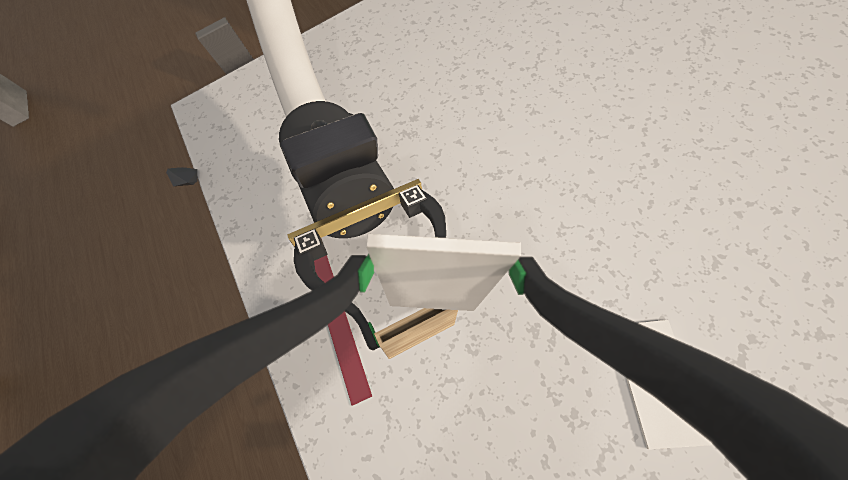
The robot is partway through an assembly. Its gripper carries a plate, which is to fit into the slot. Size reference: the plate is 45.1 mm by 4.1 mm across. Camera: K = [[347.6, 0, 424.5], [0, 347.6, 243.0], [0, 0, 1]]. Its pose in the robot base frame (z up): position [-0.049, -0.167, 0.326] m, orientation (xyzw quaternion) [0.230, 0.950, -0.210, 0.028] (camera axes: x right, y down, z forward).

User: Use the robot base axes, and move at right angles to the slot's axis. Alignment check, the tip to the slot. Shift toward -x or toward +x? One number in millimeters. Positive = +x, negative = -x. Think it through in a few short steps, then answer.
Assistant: Move to the right ≈ -8.3 mm, along [-0.90, 0.42, -0.13]
Move toward the bottom of the picture ≈ 5.1 mm, along [0.42, 0.91, 0.06]
x: -8.3 × -0.9 + 5.1 × 0.42 = 9.6 mm
=> 9.6
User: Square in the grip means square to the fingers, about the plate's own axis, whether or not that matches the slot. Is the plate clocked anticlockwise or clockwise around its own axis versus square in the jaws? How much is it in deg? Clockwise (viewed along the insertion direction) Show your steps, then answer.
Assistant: Across its tip, its midline runs from (390, 302) to (473, 307)
Square in the fingers, that would run from (390, 303) to (473, 305)
So it's rolled about 2° clockwise
=> 2° clockwise
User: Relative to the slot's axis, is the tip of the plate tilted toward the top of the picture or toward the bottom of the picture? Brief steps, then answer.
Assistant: Tip at (432, 304)
50 mm back along its center line: (436, 281)
If it were straight, that would be at (432, 269)
The difference has a component of 11.3 px toward the bottom of the picture
At about 2.29 px/mm, that's 11.3 / 2.29 = 4.9 mm
Its rear end leans asin(4.9 / 50) = 6° that way, so its tip points toward the top of the picture
=> Up
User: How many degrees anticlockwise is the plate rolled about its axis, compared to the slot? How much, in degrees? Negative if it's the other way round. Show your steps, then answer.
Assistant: Across its tip, its midline runs from (390, 302) to (473, 307)
Matched to the slot, that would run from (394, 324) to (468, 286)
So it's rolled about 31° clockwise
=> -31
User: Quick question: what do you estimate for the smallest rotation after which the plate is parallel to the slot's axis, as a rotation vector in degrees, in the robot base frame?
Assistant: [6, -1, 1]
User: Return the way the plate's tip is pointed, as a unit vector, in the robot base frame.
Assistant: [0.14, -0.10, -0.99]
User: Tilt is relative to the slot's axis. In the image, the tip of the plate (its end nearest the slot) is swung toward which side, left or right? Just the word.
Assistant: left
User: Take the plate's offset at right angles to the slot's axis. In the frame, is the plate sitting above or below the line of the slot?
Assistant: Above
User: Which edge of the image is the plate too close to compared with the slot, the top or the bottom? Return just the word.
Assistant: top
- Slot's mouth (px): (417, 319)
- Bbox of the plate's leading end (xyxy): [390, 298, 473, 311]
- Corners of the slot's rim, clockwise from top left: (378, 334), (450, 298), (454, 305), (382, 342)
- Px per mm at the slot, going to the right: 1.8
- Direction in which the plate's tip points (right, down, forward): [-0.02, 0.36, 0.93]
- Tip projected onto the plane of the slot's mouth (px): (431, 311)
